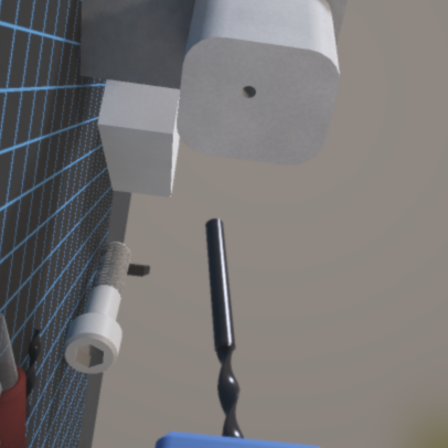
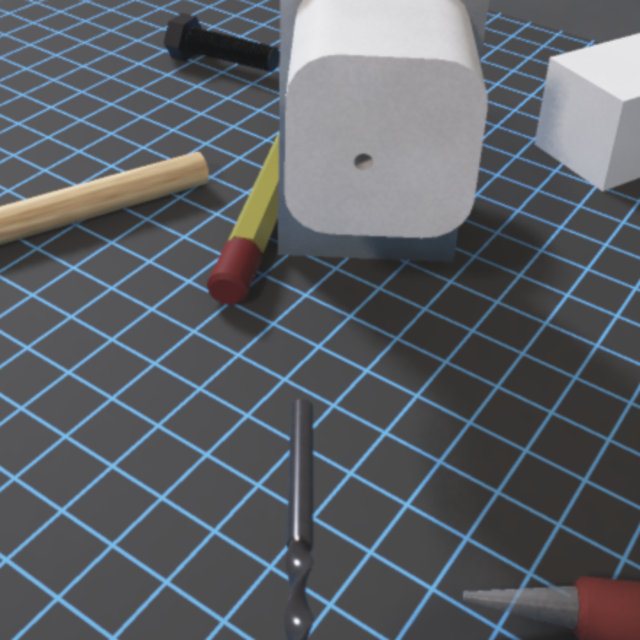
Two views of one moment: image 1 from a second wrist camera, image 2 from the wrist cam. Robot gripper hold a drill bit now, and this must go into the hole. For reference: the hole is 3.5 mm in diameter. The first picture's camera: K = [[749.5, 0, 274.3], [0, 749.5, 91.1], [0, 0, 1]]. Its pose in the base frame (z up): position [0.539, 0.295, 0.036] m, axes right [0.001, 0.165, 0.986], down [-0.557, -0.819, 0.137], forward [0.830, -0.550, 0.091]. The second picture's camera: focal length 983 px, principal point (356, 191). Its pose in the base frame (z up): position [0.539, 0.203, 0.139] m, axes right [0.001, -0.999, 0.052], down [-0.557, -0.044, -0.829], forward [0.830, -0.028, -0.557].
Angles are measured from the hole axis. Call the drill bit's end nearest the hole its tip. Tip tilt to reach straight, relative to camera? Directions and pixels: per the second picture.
7.8° toward the camera.

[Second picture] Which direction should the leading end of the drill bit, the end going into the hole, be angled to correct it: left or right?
right

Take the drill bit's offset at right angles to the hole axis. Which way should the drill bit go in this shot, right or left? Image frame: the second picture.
It should go right.

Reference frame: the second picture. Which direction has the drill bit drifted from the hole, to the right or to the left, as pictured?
It has drifted to the left.

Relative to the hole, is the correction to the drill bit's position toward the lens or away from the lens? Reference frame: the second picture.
Toward the lens
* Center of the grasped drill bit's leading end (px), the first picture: (214, 223)
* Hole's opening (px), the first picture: (248, 92)
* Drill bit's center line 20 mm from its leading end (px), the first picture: (222, 321)
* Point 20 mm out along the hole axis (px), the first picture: (246, 143)
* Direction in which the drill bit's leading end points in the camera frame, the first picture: [-0.13, -0.60, 0.79]
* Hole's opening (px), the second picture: (363, 161)
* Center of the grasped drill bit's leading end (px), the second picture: (301, 406)
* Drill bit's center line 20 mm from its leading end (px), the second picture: (300, 515)
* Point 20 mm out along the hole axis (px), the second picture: (364, 228)
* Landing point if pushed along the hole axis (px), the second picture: (315, 185)
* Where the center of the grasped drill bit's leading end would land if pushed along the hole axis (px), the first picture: (230, 59)
